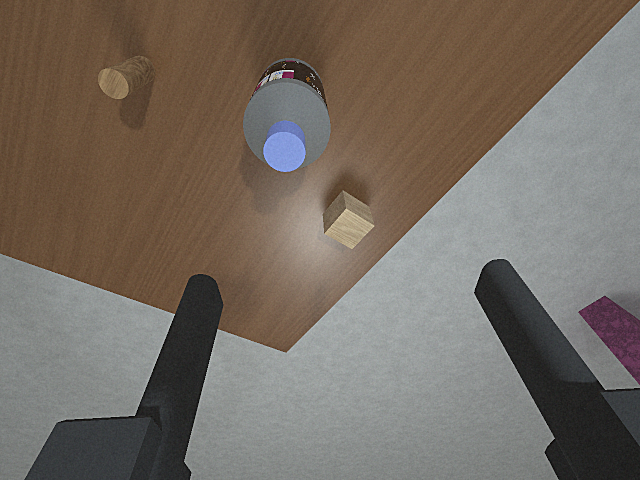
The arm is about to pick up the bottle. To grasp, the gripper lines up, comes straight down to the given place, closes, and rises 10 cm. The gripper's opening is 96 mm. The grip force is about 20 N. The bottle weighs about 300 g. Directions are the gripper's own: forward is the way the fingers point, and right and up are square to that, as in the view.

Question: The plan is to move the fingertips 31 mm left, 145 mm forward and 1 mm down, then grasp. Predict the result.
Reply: It's held firmly, and lifts cleanly.

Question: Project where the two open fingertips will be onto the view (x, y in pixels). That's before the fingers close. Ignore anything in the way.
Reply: (218, 148) and (351, 142)
